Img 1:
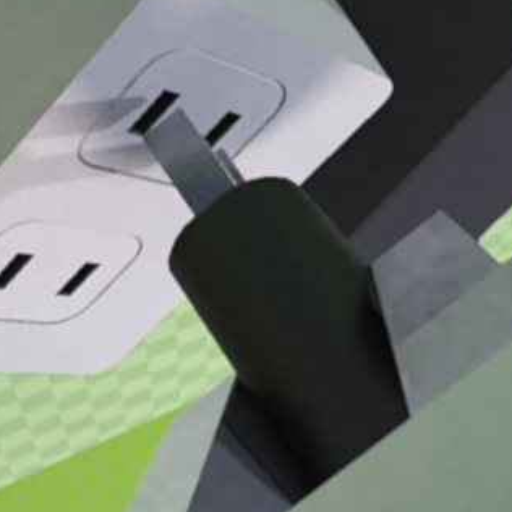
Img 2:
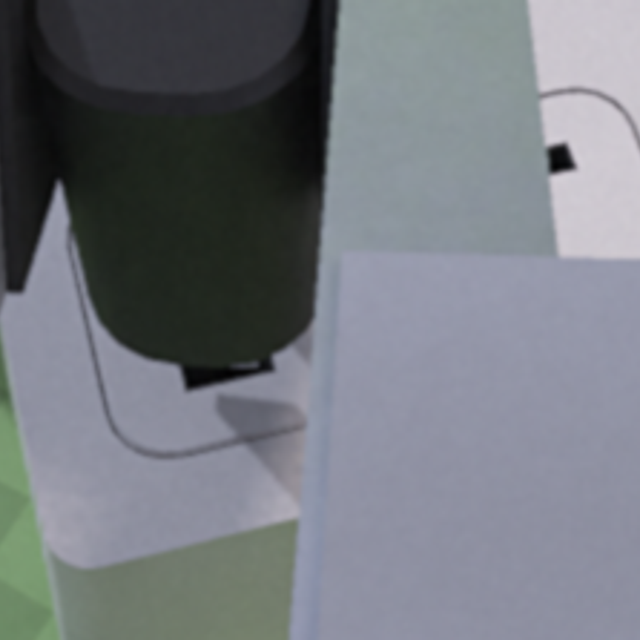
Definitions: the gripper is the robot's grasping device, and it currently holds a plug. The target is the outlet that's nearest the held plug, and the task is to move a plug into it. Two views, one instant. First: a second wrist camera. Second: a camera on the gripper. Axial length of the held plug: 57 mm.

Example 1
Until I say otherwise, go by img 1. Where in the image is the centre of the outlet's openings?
(186, 123)
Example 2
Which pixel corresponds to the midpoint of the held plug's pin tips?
(184, 143)
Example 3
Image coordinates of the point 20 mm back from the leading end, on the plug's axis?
(262, 256)
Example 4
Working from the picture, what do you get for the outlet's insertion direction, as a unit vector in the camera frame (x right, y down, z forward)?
[-0.50, -0.82, 0.28]
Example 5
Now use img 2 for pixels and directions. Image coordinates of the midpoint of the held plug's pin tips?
(226, 291)
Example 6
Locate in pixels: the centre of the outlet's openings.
(209, 300)
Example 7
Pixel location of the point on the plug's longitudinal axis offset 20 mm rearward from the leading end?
(214, 179)
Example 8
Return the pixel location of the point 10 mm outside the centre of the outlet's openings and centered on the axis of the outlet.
(210, 246)
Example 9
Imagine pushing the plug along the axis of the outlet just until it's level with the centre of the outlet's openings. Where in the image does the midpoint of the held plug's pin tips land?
(226, 304)
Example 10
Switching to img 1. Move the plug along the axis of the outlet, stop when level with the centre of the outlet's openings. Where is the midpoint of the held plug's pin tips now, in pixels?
(176, 129)
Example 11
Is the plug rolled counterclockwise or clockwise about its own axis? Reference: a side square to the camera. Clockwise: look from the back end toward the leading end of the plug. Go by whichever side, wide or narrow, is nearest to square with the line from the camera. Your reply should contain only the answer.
Counterclockwise
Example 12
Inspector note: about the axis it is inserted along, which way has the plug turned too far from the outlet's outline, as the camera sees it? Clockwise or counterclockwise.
clockwise
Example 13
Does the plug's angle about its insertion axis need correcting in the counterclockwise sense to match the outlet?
Yes.
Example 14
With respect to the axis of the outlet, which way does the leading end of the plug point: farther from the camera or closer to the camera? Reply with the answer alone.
Farther
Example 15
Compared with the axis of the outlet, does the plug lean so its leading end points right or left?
Left
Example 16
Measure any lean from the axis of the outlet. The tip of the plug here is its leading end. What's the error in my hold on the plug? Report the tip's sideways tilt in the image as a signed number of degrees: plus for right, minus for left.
-3°
